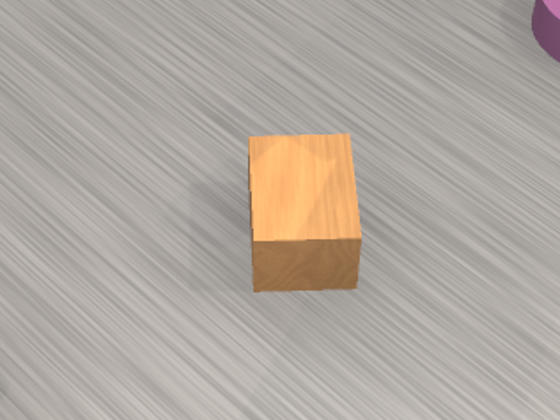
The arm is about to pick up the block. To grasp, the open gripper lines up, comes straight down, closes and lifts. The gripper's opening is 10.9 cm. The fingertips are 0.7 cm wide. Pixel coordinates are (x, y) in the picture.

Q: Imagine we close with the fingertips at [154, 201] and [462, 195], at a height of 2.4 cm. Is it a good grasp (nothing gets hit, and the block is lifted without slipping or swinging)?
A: Yes.
